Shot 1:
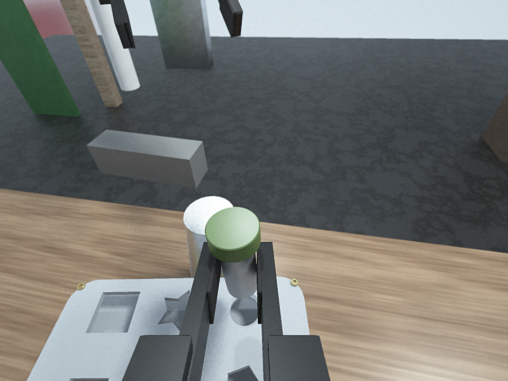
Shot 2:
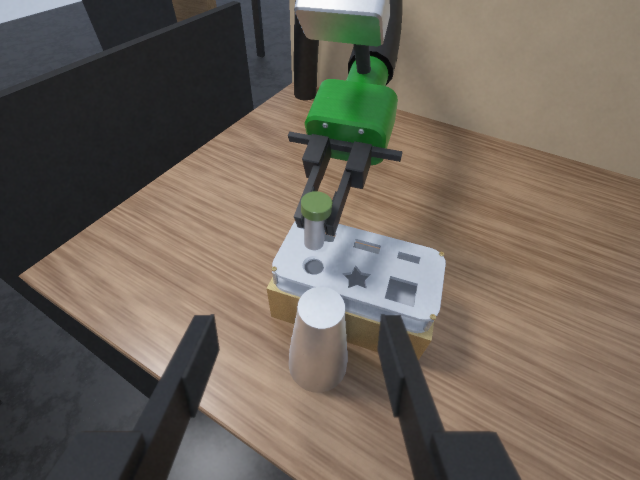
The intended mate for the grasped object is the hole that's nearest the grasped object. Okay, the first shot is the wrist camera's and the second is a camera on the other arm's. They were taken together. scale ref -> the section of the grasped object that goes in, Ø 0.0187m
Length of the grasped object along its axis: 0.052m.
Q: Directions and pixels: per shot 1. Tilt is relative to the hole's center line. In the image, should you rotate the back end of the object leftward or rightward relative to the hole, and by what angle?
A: Rightward, 2°
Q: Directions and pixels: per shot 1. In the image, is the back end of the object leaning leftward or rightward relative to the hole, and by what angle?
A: Leftward, 2°
